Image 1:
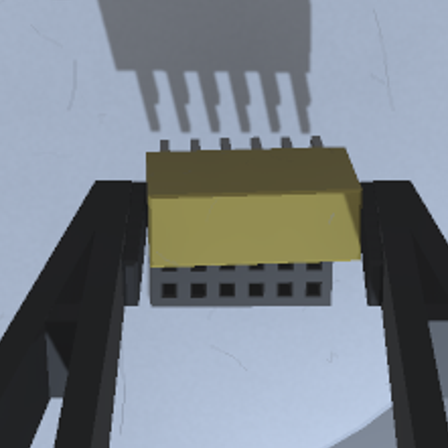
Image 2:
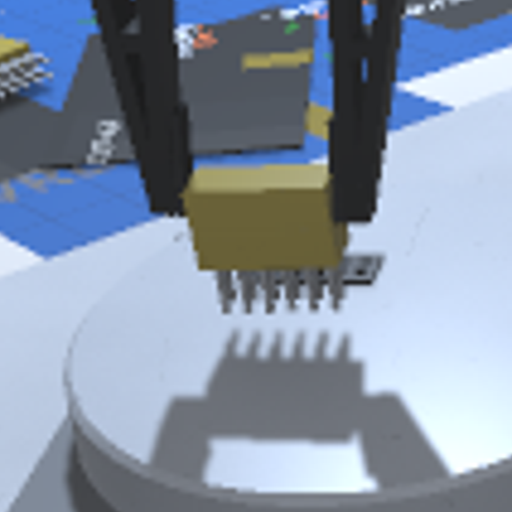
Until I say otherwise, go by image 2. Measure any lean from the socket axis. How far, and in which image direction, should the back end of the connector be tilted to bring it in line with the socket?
1.9° to the right

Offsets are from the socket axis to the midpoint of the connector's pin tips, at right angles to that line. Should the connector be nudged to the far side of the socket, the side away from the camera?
Yes

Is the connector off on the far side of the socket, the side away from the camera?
No

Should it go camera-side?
No.

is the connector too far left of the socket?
yes

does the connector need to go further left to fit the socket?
no
